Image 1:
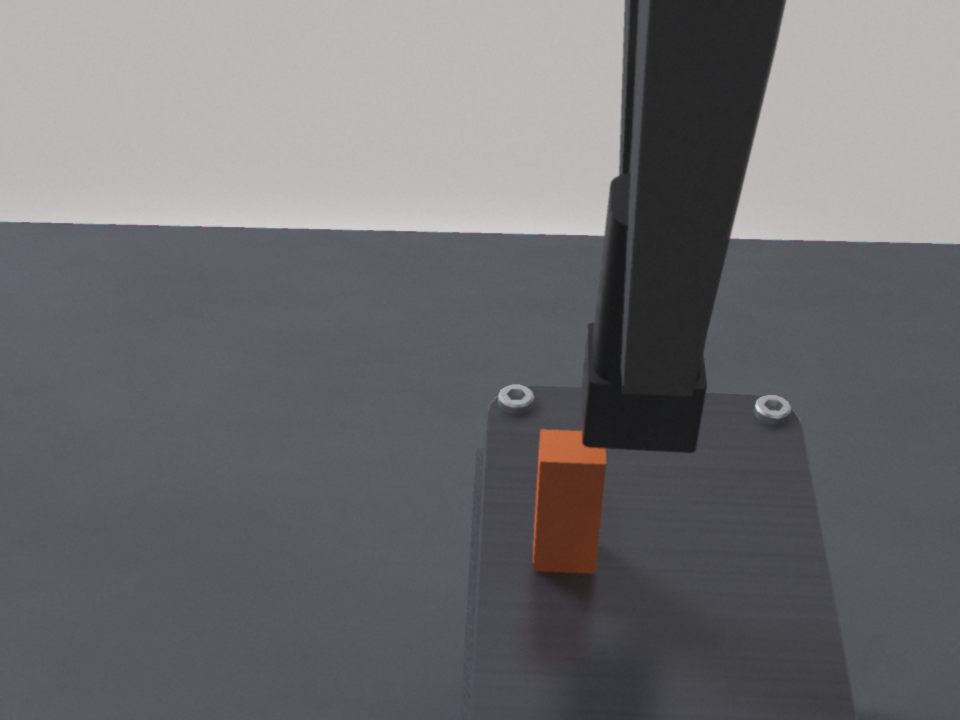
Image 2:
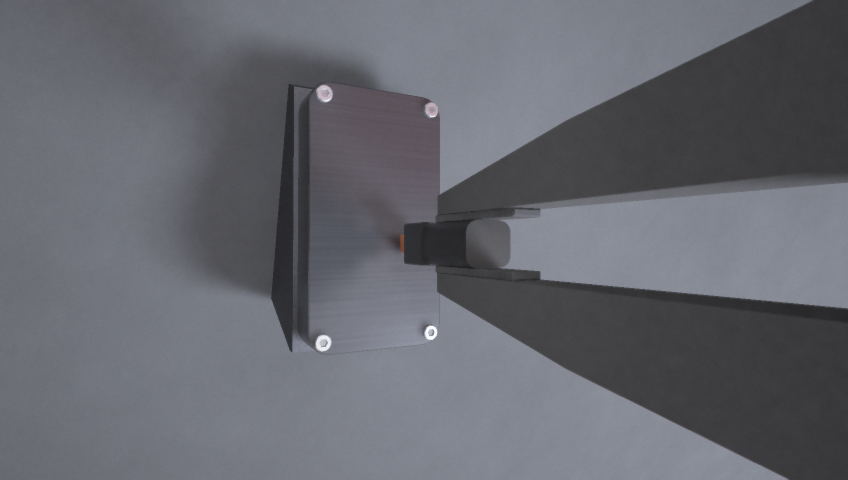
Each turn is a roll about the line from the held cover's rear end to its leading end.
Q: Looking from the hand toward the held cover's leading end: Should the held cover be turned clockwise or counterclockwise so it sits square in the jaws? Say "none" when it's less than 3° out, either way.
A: none

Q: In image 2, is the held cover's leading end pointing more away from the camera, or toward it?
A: Away
